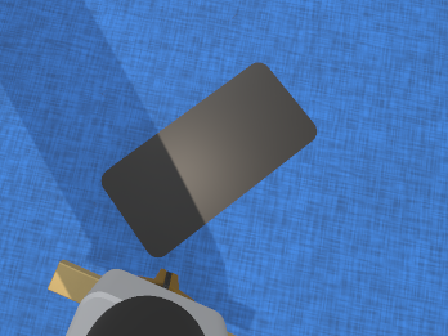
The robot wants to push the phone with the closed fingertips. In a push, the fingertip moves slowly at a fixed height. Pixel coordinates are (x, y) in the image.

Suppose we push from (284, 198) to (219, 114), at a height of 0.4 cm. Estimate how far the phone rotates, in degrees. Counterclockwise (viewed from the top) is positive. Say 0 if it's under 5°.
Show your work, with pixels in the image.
In the image, it goes mostly up.
The center of mass is at (210, 155).
The push's line passes right of the center of mass.
Pushing up, right of the center of mass, turns it counterclockwise.
Answer: 39
